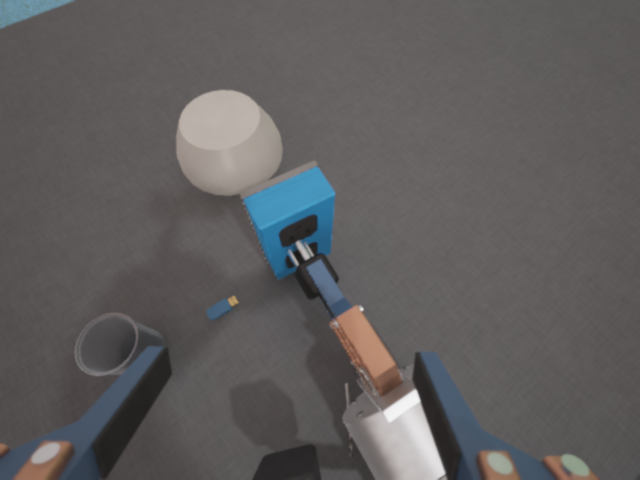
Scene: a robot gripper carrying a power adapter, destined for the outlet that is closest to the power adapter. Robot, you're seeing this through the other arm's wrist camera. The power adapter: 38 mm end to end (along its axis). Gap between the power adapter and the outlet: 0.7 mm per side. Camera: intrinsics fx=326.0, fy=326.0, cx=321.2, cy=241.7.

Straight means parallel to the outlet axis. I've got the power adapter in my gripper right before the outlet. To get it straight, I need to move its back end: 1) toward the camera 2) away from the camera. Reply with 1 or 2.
1
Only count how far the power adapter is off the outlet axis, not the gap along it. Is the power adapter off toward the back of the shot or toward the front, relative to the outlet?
Toward the back
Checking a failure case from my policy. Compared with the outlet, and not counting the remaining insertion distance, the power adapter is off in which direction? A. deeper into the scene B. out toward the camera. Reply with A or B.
A
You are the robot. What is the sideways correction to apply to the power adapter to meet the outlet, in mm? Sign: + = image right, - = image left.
+5.8 mm
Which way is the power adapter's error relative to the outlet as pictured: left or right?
Left
